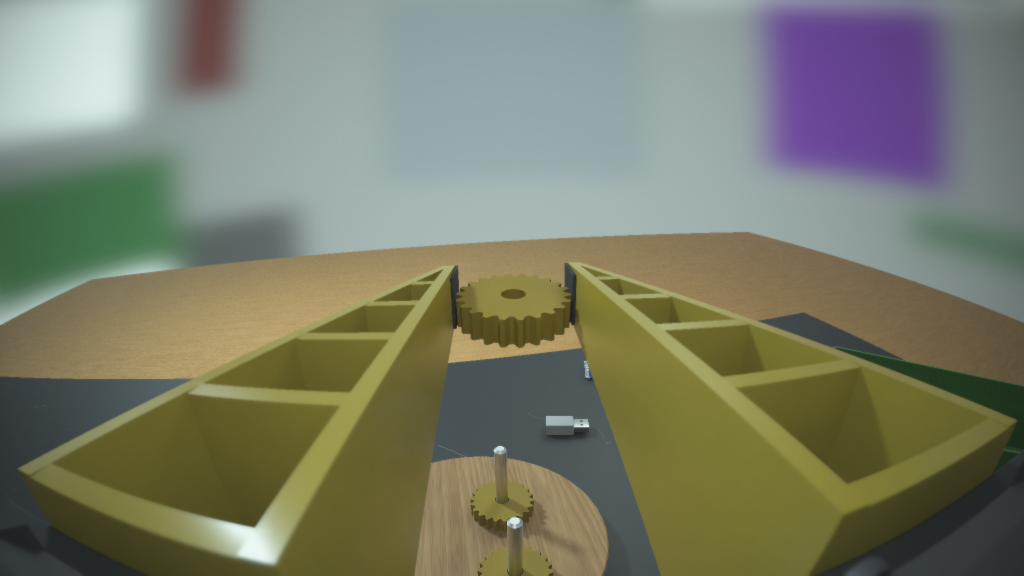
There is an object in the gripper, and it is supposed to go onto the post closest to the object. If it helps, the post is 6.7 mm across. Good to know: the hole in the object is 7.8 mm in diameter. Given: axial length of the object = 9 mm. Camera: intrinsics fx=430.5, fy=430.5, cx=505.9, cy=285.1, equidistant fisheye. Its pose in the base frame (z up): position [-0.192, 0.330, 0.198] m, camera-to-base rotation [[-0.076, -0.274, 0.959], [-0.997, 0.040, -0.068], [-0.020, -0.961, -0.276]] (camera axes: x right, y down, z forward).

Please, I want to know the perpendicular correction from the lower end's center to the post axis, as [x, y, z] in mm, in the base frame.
[0.0, 0.6, 0.0]
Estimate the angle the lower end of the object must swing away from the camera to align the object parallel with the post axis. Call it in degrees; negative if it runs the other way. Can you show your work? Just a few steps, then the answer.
If it were straight, the object would be seen about 69° from end-on
It's seen about 63° from end-on
Its back end leans 69 - 63 = 6° closer to the camera, so its lower end points farther from the camera
Answer: -6
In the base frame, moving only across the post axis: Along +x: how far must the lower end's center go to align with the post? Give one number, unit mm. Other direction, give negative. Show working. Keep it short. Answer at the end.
Move right ≈ -0.6 mm, along [-0.08, -1.00, 0.00]
Move farther from the camera ≈ 0.0 mm, along [1.00, -0.08, 0.00]
x: -0.6 × -0.08 + 0.0 × 1.0 = 0.0 mm
Answer: 0.0
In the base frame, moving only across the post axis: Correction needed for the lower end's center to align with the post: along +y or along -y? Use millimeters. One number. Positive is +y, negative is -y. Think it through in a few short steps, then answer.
Move right ≈ -0.6 mm, along [-0.08, -1.00, 0.00]
Move farther from the camera ≈ 0.0 mm, along [1.00, -0.08, 0.00]
y: -0.6 × -1.0 + 0.0 × -0.08 = 0.6 mm
Answer: +0.6
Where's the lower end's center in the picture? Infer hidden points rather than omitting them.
(513, 319)
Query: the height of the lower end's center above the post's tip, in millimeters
90.2
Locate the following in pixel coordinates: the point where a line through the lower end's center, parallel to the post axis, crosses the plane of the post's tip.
(516, 520)
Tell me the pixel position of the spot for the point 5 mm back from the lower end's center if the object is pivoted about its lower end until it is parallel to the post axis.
(513, 304)
